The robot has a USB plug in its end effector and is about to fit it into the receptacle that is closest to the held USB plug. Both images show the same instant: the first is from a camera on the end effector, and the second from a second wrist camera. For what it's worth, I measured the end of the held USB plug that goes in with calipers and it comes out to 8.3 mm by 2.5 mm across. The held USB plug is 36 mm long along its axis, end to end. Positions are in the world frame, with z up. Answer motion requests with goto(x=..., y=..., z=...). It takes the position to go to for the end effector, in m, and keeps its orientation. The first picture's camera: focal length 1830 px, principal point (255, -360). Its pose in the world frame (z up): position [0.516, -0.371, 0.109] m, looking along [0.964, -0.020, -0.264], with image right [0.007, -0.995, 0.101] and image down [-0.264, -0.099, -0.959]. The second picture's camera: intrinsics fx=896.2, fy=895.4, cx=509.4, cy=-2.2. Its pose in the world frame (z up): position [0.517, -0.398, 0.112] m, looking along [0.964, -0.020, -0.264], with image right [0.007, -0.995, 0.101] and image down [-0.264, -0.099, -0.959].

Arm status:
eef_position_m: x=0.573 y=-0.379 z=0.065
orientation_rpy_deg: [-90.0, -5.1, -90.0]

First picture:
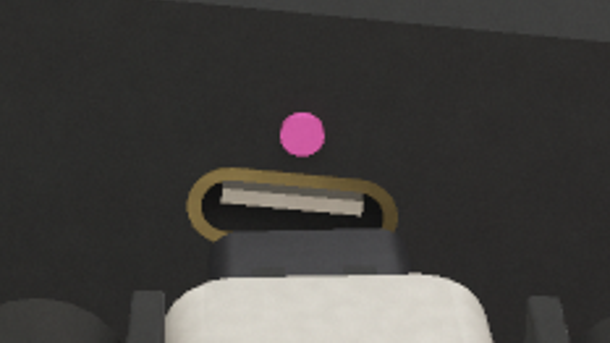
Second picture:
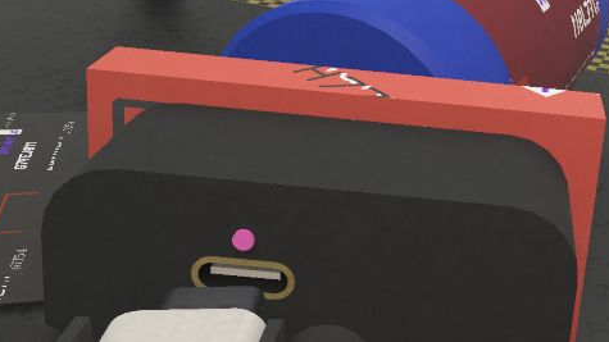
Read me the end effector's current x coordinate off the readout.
0.573

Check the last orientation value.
[-90.0, -5.1, -90.0]

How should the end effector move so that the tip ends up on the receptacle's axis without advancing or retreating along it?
goto(x=0.573, y=-0.379, z=0.061)
